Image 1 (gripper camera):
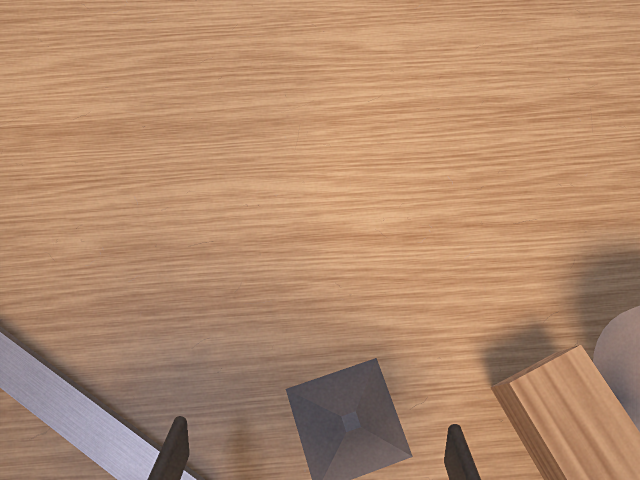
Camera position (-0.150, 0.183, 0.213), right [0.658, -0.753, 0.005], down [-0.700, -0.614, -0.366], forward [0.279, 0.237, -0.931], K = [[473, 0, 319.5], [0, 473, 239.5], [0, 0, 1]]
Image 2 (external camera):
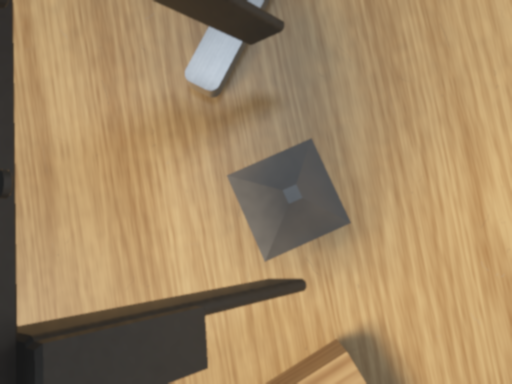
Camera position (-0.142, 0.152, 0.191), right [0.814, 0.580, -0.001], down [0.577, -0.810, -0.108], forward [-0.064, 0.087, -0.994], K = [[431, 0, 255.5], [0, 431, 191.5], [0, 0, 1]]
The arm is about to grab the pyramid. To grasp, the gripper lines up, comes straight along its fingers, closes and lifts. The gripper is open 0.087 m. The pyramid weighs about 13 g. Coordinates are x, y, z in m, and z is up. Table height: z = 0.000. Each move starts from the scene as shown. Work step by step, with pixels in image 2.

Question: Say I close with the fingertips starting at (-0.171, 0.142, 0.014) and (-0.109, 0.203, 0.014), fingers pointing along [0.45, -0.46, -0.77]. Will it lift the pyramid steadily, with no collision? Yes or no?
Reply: Open fingertips: (186, 217) and (393, 185)
Their height above the table: 0.014 m
Way in: clear.
The fingers overlap it by 0.010 m from their tips.
They meet a corner or a slope.
That's too steep for friction to hold.
Answer: No

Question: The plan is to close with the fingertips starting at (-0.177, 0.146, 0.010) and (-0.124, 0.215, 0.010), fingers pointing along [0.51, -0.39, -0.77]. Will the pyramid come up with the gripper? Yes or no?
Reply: Open fingertips: (181, 202) and (377, 143)
Their height above the table: 0.010 m
Way in: clear.
The fingers overlap it by 0.003 m from their tips.
They meet a corner or a slope.
That's too steep for friction to hold.
Answer: No
